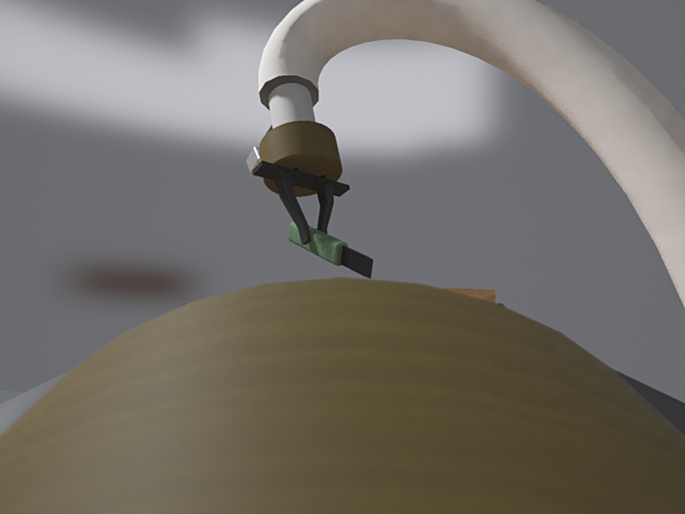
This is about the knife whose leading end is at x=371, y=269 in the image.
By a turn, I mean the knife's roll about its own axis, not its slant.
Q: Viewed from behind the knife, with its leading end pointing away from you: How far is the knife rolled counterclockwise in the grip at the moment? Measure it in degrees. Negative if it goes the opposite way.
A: -12

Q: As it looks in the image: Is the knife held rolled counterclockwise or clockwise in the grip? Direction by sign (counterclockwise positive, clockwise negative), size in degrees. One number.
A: 12

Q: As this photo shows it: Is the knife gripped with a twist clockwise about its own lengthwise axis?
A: No
